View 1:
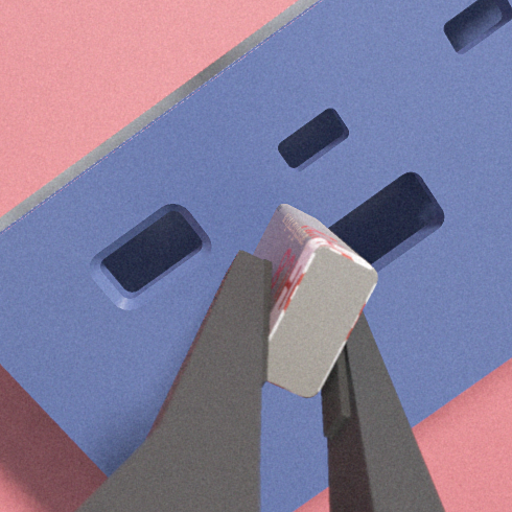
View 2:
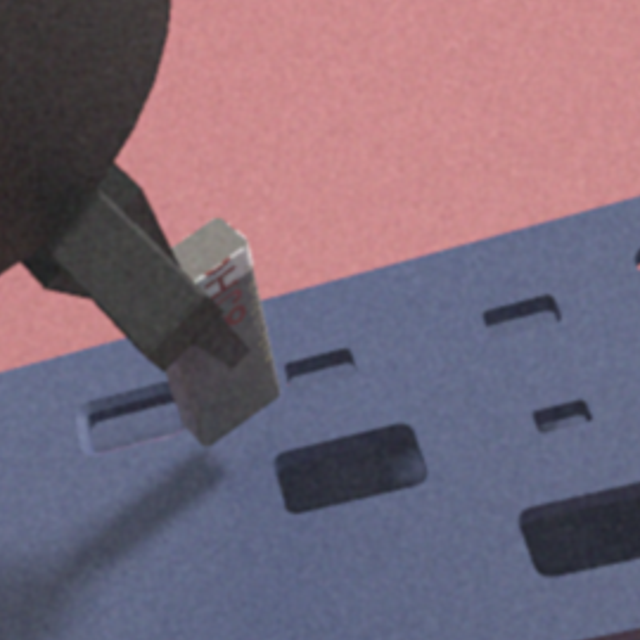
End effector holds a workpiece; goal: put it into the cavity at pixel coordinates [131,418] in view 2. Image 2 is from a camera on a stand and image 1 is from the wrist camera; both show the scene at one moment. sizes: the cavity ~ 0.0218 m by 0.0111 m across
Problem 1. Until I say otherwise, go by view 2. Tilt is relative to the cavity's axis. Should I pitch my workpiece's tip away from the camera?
Yes.
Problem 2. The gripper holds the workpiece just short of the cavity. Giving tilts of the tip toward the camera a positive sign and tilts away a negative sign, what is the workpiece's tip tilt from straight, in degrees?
+2°
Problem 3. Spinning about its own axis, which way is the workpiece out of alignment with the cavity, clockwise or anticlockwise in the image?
It's out anticlockwise.
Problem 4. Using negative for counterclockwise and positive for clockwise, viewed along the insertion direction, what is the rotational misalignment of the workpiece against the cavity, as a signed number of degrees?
-27°
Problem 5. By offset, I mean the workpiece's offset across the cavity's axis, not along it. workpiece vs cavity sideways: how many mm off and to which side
21 mm, right
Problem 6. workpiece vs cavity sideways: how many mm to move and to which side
21 mm, left
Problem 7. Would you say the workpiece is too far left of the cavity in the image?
No
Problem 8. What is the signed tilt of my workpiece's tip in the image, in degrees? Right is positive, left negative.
-3°
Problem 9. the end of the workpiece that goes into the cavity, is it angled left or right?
left
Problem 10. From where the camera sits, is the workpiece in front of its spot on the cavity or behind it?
in front
